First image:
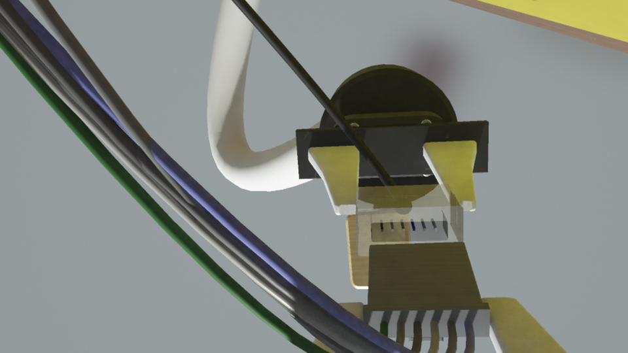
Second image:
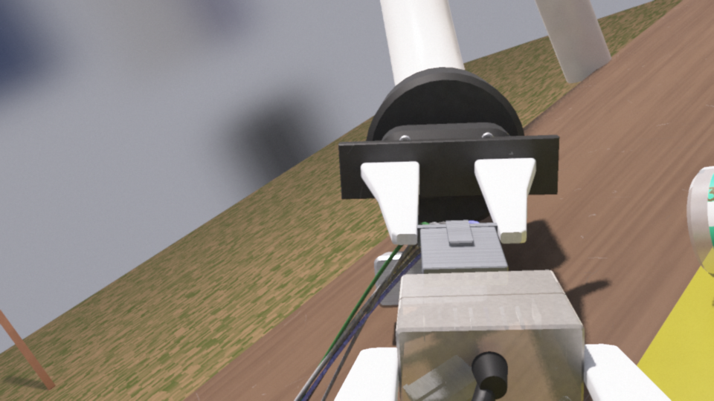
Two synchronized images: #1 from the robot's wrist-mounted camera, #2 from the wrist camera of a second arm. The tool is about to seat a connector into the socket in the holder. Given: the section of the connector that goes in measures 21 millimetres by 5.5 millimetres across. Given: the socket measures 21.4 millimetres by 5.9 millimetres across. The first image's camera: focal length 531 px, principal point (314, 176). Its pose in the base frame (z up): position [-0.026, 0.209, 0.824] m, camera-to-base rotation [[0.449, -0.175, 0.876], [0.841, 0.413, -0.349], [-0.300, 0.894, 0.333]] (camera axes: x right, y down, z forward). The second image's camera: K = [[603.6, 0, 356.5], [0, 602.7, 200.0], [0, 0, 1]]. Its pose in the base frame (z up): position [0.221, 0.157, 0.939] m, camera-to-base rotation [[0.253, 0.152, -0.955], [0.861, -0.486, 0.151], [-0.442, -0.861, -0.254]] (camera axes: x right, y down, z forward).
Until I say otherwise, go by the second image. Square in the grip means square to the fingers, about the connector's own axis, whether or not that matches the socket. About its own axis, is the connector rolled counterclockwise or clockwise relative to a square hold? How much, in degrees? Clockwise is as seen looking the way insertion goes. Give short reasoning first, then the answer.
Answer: Across its leading end, its midline runs from (422, 277) to (508, 276)
Square in the fingers, that would run from (422, 278) to (508, 276)
So it's rolled about 0°
=> 0°
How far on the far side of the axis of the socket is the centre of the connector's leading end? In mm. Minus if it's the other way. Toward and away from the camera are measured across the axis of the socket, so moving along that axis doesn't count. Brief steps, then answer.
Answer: Leading end at (465, 277), socket at (477, 305)
Gap along the axis ≈ 29.3 mm
Pushed straight in, it lands at (474, 330)
Its miss has a component of 24.6 px away from the camera
Scale that way ≈ 4.58 px/mm
Offset = 24.6 / 4.58 = 5.4 mm
=> 5.4
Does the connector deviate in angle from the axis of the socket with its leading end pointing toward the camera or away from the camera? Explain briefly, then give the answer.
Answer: Leading end at (465, 277)
20 mm back along its center line: (458, 241)
If it were straight, that would be at (460, 250)
The difference has a component of 9.9 px toward the camera
At about 3.39 px/mm, that's 9.9 / 3.39 = 2.9 mm
Its rear end leans asin(2.9 / 20) = 8° that way, so its leading end points away from the camera
=> away
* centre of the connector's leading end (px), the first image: (416, 253)
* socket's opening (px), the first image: (409, 231)
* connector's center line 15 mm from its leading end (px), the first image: (421, 291)
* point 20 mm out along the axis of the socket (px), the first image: (416, 259)
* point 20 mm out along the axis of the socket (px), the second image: (470, 269)
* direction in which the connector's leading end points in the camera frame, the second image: [-0.07, 0.39, -0.92]
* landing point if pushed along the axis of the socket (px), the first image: (406, 213)
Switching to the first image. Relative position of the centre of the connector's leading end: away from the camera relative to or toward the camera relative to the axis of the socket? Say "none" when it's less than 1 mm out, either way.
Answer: toward
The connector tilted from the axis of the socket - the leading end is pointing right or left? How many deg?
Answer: 3° right
